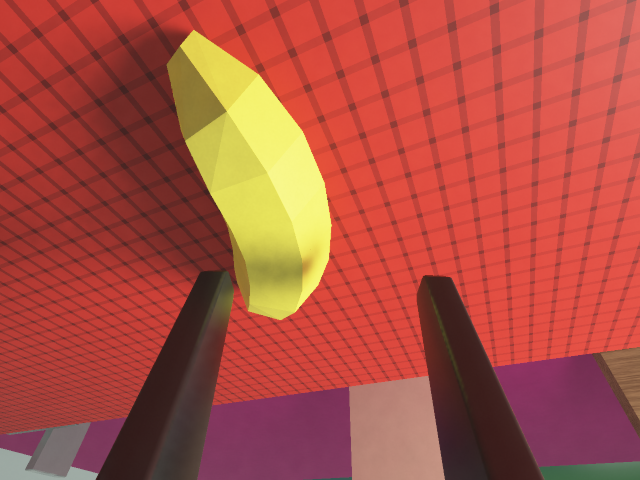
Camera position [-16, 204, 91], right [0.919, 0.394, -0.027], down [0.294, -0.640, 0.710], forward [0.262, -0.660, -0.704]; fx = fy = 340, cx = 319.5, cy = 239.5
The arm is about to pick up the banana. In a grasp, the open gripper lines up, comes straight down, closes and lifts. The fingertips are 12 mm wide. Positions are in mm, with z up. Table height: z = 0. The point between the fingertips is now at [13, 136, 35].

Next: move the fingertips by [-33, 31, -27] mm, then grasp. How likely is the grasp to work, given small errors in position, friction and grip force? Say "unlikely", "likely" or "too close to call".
too close to call
